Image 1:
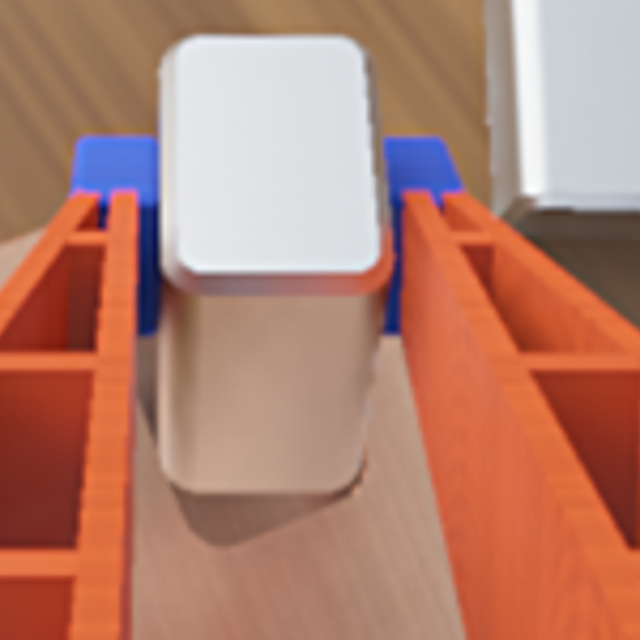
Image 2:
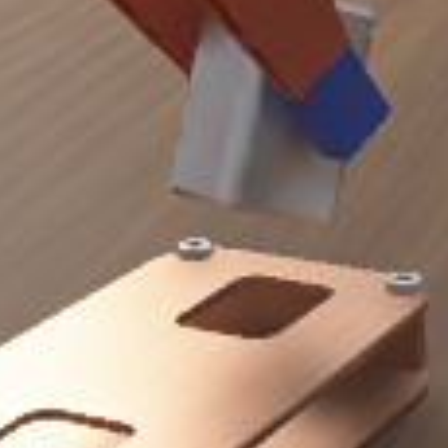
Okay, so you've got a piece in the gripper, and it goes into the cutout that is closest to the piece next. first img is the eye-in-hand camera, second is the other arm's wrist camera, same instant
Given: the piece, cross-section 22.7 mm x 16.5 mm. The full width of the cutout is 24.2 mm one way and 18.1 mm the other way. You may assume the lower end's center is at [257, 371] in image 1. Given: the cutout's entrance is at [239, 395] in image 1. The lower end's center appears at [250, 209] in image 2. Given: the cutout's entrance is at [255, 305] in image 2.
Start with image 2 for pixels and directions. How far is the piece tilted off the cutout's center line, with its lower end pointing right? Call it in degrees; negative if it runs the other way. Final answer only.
-14
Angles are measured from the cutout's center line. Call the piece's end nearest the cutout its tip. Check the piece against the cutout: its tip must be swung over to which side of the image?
Right
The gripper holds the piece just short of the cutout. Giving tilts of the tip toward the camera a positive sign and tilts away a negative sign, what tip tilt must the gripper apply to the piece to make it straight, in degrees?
-14°
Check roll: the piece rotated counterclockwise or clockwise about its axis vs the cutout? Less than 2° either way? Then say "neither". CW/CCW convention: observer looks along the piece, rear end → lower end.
Clockwise
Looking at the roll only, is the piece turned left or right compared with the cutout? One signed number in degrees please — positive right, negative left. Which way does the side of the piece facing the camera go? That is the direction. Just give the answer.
-22
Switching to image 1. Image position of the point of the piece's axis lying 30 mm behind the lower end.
[271, 174]
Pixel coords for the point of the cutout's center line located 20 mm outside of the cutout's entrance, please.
[260, 362]
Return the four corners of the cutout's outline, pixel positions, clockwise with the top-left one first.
[102, 308], [277, 238], [381, 483], [200, 561]
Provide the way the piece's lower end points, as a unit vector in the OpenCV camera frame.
[0.00, 0.67, 0.74]
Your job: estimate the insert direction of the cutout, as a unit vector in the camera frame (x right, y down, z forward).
[-0.05, 0.37, 0.93]
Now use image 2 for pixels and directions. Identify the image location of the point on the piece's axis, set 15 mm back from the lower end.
[270, 112]
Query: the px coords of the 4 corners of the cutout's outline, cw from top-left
[164, 323], [245, 272], [343, 288], [267, 342]
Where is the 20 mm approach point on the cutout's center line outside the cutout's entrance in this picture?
[250, 182]
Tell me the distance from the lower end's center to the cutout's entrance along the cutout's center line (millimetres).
16 mm
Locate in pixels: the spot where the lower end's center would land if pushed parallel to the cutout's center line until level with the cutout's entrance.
[255, 306]
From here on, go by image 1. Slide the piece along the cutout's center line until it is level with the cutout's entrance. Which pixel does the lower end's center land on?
[240, 396]
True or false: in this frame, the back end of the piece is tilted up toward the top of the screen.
True
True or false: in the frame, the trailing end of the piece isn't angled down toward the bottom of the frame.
True
